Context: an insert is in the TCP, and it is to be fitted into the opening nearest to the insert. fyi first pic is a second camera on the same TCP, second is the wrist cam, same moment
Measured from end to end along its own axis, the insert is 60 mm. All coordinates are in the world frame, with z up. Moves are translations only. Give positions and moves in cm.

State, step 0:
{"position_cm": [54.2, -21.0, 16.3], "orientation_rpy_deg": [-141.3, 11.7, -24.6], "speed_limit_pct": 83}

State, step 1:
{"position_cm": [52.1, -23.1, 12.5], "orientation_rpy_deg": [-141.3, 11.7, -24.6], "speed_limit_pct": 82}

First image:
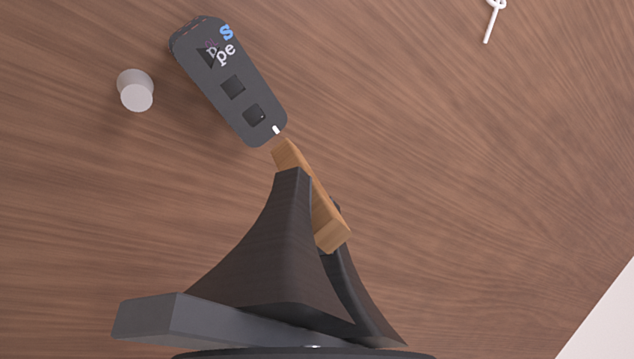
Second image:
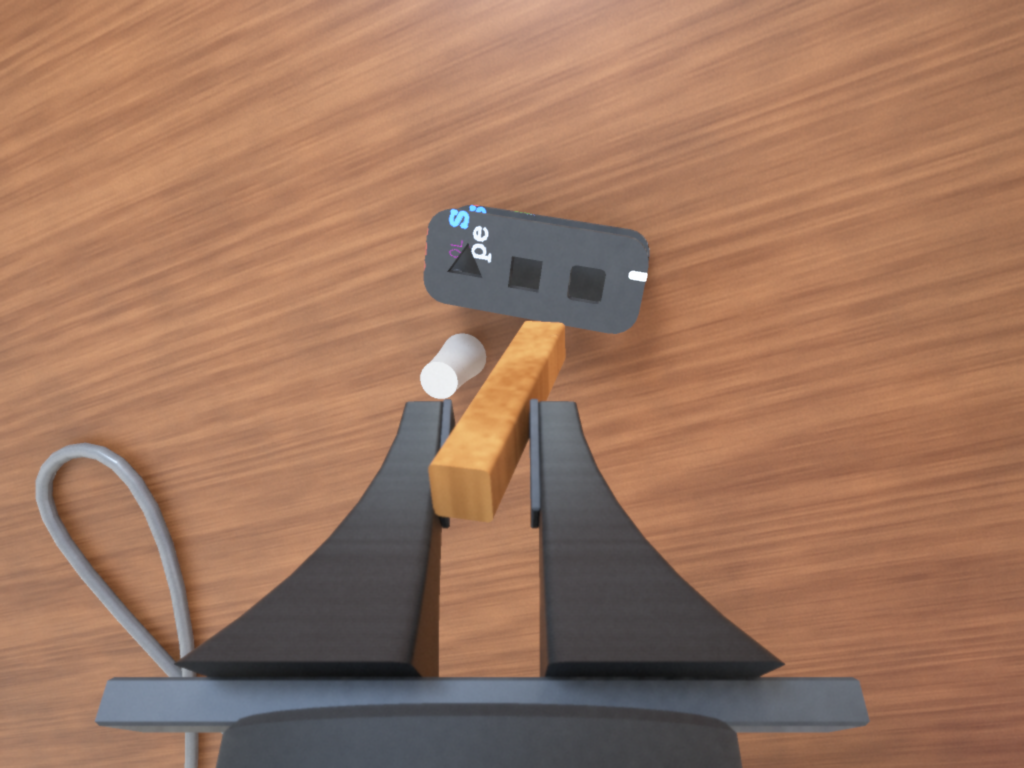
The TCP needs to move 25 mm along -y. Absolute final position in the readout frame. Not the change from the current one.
[52.1, -25.6, 12.5]
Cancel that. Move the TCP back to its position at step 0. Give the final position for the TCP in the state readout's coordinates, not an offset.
[54.2, -21.0, 16.3]
